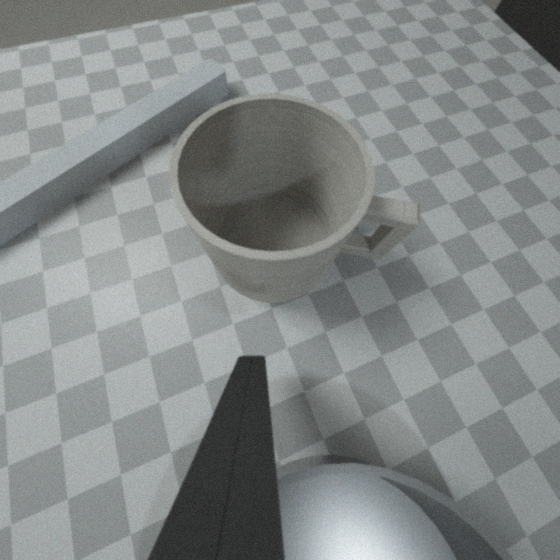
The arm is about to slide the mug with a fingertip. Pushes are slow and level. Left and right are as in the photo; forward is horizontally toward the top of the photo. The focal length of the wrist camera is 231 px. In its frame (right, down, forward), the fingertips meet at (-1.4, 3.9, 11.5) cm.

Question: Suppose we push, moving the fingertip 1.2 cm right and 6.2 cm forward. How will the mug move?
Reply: It slides along with almost no turn.

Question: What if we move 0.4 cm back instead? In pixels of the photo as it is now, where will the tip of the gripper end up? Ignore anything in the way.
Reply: (252, 366)

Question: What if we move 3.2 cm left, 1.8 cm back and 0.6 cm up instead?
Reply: (177, 400)

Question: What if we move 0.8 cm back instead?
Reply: (251, 376)

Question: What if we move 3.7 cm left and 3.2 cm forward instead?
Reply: (185, 295)
